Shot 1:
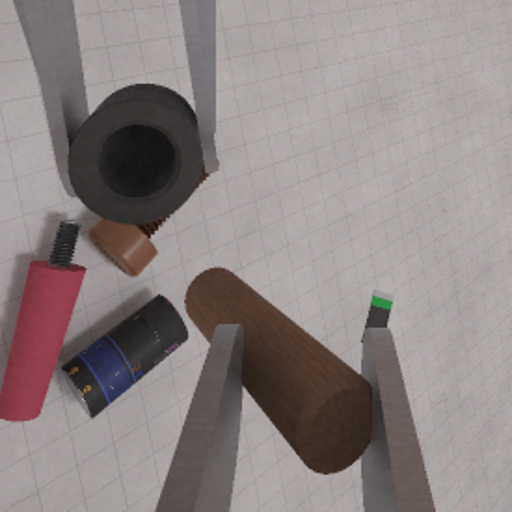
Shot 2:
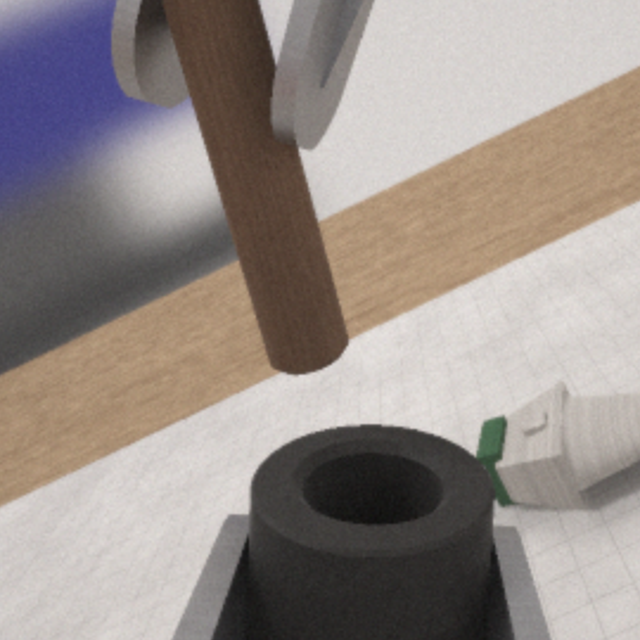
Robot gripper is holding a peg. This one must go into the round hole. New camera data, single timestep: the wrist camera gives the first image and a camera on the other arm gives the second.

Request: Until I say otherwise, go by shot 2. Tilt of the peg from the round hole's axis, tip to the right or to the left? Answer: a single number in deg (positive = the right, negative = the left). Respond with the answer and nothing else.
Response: 16.0
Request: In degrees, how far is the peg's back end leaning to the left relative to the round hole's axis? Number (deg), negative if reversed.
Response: 16.0
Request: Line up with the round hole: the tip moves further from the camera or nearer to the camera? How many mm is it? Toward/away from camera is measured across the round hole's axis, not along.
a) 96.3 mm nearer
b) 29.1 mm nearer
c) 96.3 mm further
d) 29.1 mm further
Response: b
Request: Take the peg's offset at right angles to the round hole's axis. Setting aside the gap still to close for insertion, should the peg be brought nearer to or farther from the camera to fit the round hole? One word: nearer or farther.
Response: nearer
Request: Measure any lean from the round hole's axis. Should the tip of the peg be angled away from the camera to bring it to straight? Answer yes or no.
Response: no
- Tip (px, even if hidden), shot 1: [211, 295]
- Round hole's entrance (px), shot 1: [137, 162]
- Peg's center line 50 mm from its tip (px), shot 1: [336, 421]
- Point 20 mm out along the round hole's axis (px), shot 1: [126, 196]
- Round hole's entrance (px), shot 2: [374, 477]
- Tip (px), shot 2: [311, 358]
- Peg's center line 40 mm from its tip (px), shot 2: [232, 75]
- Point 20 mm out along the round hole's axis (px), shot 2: [383, 283]
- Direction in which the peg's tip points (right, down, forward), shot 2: [0.21, 0.95, 0.24]
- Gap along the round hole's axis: 1.4 mm
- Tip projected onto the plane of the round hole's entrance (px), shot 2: [311, 368]
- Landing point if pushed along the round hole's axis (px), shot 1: [211, 291]
